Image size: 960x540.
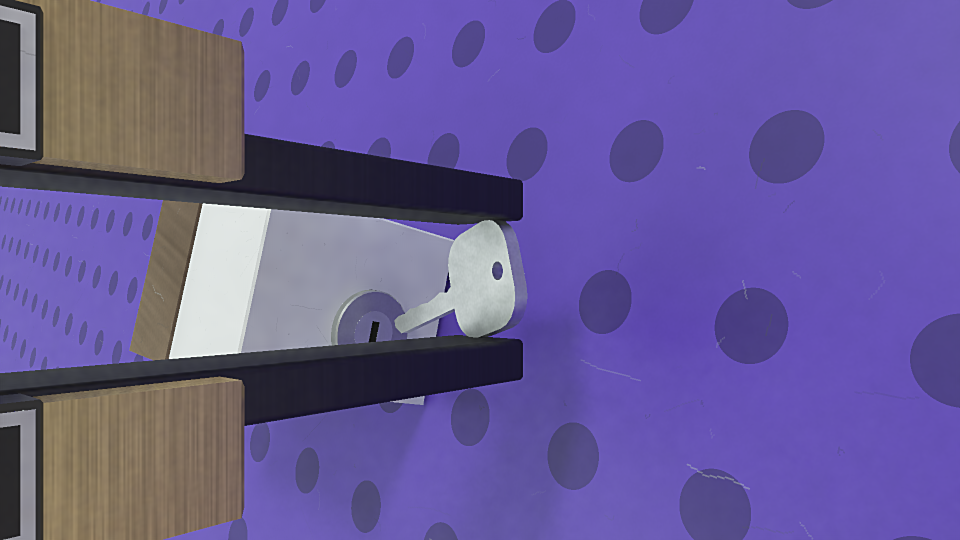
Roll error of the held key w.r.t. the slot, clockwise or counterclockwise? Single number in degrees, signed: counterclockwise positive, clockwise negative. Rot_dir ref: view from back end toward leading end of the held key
11
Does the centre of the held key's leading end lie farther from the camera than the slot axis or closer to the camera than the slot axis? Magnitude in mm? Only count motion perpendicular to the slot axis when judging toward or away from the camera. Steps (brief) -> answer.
Leading end at (398, 323), slot at (373, 333)
Gap along the axis ≈ 10.0 mm
Pushed straight in, it lands at (377, 319)
Its miss has a component of 0.8 px farther from the camera
Scale that way ≈ 3.0 px/mm
Offset = 0.8 / 3.0 = 0.3 mm
Answer: farther, 0.3 mm
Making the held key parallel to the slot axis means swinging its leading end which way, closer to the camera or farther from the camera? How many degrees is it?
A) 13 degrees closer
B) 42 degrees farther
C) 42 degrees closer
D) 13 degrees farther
A
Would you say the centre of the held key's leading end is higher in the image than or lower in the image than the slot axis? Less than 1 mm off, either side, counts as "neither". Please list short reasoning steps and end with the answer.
Leading end at (398, 323), slot at (373, 333)
Gap along the axis ≈ 10.0 mm
Pushed straight in, it lands at (377, 319)
Its miss has a component of 14.1 px up in the image
Scale that way ≈ 3.63 px/mm
Offset = 14.1 / 3.63 = 3.9 mm
Answer: higher
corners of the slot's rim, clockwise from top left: (372, 320), (379, 322), (374, 346), (367, 345)
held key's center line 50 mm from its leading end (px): (502, 270)
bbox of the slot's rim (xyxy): [367, 320, 379, 346]
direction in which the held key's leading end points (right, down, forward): [-0.54, 0.27, 0.80]
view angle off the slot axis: 35 degrees
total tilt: 21 degrees
